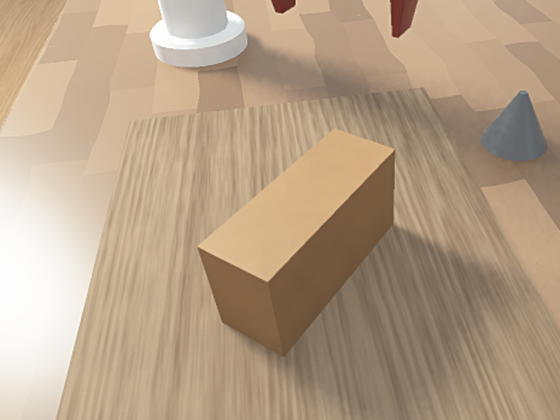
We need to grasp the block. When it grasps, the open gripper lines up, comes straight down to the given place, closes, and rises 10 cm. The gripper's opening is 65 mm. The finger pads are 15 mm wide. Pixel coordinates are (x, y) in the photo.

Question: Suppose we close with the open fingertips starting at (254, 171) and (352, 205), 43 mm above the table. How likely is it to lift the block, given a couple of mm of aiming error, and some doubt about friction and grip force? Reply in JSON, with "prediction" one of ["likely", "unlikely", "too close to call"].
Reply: {"prediction": "unlikely"}
